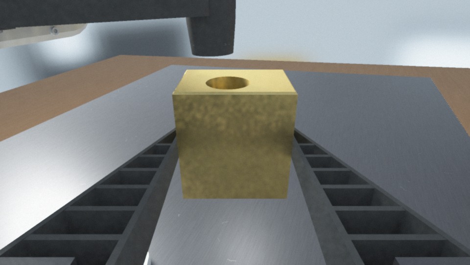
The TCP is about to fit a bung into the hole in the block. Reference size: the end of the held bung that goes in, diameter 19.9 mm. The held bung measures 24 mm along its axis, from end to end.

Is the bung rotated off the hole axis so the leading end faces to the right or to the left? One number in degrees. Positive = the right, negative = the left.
1

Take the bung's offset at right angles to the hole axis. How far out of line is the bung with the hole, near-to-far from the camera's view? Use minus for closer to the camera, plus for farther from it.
-4 mm

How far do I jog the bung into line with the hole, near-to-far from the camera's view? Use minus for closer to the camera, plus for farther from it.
+4 mm

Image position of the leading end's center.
(212, 52)

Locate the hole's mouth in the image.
(227, 82)

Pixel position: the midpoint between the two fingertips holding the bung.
(220, 6)

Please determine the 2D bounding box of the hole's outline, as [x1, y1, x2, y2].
[205, 76, 250, 89]

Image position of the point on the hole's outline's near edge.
(228, 89)

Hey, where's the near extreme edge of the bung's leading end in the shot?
(212, 56)

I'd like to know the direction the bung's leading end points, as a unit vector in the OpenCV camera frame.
[0.02, 0.90, 0.42]

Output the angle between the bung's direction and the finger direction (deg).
88°

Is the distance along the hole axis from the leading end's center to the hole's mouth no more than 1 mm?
No

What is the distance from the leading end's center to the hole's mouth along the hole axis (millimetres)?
14 mm

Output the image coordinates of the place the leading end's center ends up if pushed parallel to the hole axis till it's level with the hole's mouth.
(213, 85)
